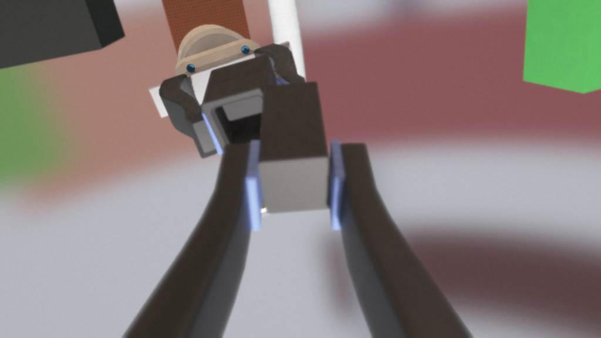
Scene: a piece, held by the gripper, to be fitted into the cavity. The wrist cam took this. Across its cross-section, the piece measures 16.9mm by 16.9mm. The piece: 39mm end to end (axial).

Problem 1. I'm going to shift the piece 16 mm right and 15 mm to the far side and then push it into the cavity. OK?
No. That move goes the wrong way. Turn the piece 11 degrees counterclockwise, as seen from its tail end. Move the piece 16 mm left and 15 mm to the far side. Then slide it straight in.
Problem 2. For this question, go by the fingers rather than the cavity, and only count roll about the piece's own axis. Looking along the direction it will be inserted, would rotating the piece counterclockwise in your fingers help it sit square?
No
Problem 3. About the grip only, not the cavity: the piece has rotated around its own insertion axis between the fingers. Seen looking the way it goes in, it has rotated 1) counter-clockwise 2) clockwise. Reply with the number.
1
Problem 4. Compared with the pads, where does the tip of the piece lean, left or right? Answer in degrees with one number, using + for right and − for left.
-1
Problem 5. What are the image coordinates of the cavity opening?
x=245, y=124
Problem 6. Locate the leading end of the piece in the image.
x=292, y=107
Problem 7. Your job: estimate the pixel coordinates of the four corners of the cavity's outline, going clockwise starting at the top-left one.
x=212, y=110, x=260, y=97, x=275, y=137, x=231, y=149
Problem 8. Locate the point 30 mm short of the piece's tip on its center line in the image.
x=295, y=163
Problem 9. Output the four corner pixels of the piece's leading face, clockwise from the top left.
x=263, y=85, x=317, y=81, x=319, y=127, x=269, y=131
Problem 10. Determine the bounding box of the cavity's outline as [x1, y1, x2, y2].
[212, 97, 275, 149]
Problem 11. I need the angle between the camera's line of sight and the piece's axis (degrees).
30 degrees
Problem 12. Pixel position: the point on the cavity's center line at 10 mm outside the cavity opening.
x=243, y=139
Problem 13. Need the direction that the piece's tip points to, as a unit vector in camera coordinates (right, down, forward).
[-0.04, -0.62, 0.78]
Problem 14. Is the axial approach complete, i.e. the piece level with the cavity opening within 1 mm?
No
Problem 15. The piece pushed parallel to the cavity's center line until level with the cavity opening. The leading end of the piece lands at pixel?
x=291, y=89
